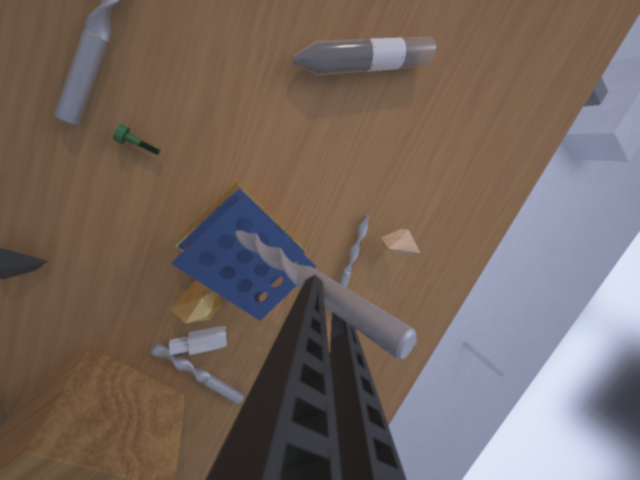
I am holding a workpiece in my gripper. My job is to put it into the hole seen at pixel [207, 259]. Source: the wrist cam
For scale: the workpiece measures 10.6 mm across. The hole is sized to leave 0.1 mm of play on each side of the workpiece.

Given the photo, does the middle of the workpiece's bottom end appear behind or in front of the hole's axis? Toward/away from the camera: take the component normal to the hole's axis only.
in front

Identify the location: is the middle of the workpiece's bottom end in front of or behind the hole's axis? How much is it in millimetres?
in front, 19.1 mm

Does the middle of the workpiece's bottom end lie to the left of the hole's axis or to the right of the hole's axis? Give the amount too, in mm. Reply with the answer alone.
right, 22.3 mm

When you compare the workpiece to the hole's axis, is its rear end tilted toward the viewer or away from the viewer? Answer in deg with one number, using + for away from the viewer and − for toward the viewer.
0

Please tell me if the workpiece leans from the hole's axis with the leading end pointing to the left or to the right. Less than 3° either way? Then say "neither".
left

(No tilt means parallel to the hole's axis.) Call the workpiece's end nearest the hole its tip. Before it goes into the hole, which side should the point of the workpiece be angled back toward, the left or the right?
It should be angled back toward the right.

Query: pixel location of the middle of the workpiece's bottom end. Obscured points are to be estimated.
(242, 235)

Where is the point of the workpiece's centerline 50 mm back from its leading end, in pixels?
(286, 264)

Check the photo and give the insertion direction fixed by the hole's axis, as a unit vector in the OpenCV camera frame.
[-0.38, -0.35, 0.86]

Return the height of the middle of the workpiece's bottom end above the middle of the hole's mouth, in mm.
10.6 mm

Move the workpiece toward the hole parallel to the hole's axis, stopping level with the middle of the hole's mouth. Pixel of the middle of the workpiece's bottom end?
(241, 229)
